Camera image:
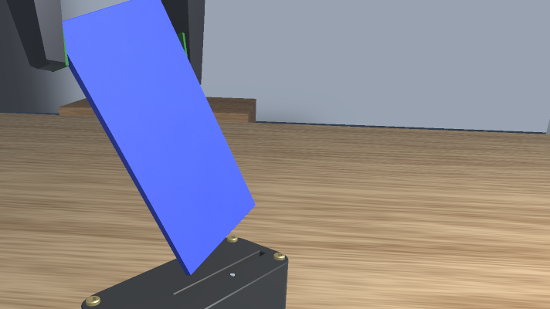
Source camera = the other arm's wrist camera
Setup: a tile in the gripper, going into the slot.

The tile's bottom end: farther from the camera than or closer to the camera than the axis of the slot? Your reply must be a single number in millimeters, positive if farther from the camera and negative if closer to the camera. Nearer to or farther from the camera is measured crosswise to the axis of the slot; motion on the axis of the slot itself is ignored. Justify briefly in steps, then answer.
Lower end at (224, 237), slot at (224, 271)
Gap along the axis ≈ 16.2 mm
Pushed straight in, it lands at (224, 271)
Its miss has a component of 0.0 px closer to the camera
Scale that way ≈ 1.09 px/mm
Offset = 0.0 / 1.09 = 0.0 mm
Final answer: 0.0
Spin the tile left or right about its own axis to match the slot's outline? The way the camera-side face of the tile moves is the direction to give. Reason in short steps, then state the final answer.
Across its lower end, its midline runs from (188, 275) to (253, 205)
Matched to the slot, that would run from (181, 275) to (260, 204)
So it's rolled about 9° right
Final answer: Left
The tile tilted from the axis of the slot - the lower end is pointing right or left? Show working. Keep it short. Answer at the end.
Lower end at (224, 237)
50 mm back along its center line: (169, 128)
If it were straight, that would be at (224, 117)
The difference has a component of 55.8 px left
At about 2.64 px/mm, that's 55.8 / 2.64 = 21.1 mm
Its rear end leans asin(21.1 / 50) = 25° that way, so its lower end points right
Final answer: Right
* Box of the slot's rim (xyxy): [174, 250, 265, 296]
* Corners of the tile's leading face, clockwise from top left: (251, 205), (255, 205), (190, 275), (186, 275)
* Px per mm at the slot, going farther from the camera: 1.1
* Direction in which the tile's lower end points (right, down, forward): [0.40, 0.84, 0.37]
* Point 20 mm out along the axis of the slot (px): (224, 228)
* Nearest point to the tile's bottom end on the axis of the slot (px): (224, 237)
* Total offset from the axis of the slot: 0.0 mm
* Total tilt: 25°
